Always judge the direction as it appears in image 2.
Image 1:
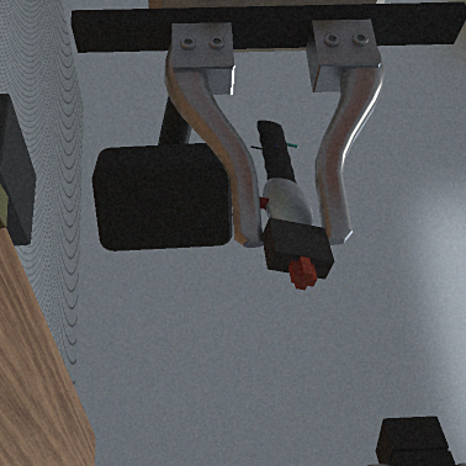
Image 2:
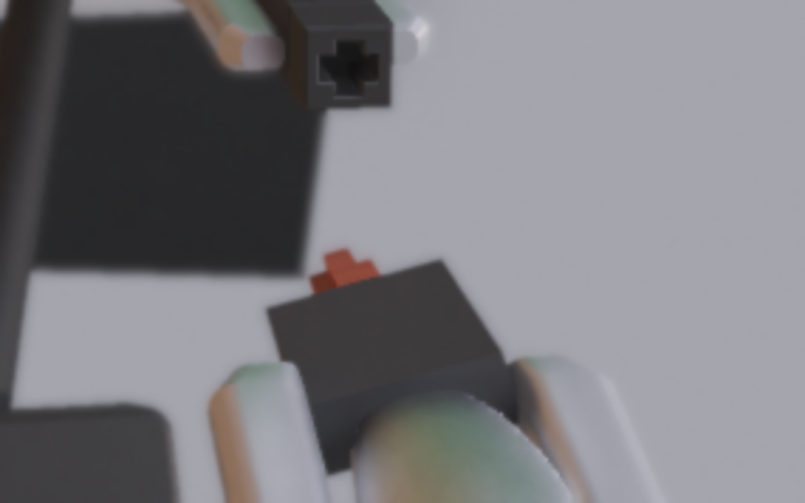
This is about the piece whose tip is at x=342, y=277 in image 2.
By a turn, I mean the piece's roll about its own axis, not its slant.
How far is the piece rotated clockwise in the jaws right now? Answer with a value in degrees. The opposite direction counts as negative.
-16
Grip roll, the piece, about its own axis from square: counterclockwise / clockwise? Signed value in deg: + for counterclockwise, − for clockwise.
16
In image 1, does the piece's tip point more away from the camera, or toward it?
Toward
